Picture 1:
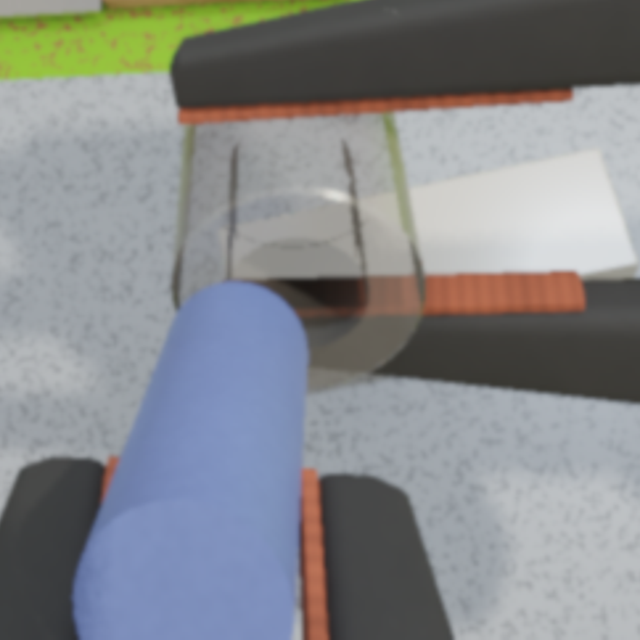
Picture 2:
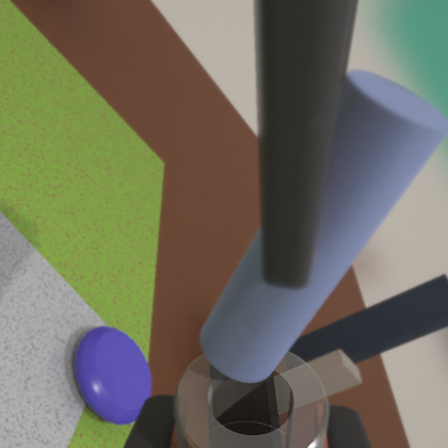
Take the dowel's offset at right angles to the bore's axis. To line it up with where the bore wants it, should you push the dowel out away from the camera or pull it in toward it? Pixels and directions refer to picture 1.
Pull in
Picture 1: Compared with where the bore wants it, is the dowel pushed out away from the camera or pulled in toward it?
Pushed out
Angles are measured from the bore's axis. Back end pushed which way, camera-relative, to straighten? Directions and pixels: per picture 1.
Away from the camera.
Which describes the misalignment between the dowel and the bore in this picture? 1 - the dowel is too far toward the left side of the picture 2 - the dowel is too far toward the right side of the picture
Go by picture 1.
1
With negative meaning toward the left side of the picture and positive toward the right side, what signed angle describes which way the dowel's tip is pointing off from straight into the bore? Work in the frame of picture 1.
+3°
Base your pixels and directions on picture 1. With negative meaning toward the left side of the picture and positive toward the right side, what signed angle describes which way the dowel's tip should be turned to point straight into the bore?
-3°
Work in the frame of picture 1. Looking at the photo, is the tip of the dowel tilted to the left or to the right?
To the right.
